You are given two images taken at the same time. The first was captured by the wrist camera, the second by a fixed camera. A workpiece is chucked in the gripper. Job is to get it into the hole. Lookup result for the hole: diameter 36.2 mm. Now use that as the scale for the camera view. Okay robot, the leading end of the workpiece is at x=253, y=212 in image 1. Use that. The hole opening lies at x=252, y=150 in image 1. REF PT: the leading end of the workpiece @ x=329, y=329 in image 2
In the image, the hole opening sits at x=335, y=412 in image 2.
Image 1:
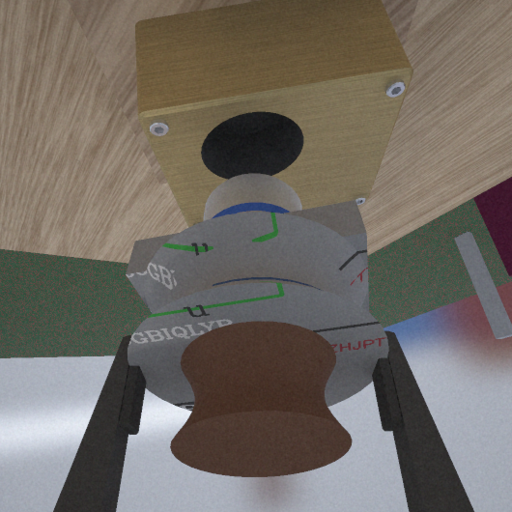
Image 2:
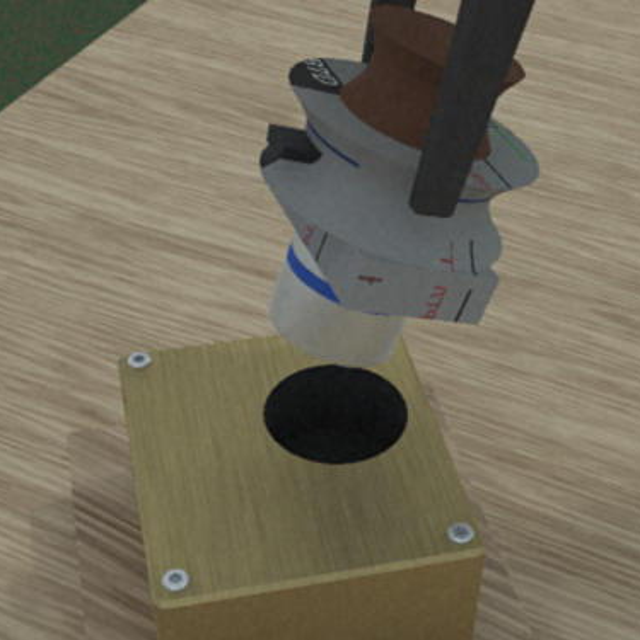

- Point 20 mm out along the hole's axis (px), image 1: x=261, y=198
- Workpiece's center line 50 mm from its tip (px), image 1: x=257, y=346
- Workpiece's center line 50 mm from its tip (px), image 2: x=407, y=142
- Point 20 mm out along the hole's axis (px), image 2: x=337, y=352
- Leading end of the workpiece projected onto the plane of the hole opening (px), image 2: x=328, y=403
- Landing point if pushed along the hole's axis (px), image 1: x=243, y=153

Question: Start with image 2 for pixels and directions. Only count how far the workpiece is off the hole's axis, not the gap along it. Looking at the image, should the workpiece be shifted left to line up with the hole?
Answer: No

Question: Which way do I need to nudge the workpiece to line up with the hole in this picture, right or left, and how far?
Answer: Right, 1.8 mm

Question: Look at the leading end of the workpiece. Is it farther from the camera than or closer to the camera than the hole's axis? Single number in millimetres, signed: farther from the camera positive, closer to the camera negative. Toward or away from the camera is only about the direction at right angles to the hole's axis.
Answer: 3.2

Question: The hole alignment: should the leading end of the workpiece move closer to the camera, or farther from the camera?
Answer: Closer

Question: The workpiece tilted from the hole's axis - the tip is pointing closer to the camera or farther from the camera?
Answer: Closer

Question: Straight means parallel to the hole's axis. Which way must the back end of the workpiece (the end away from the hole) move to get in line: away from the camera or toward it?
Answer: Toward it

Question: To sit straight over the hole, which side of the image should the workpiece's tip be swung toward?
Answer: Right

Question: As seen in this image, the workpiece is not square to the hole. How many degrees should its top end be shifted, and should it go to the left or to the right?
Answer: 19 degrees, to the left

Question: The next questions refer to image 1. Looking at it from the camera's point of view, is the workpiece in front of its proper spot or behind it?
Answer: behind
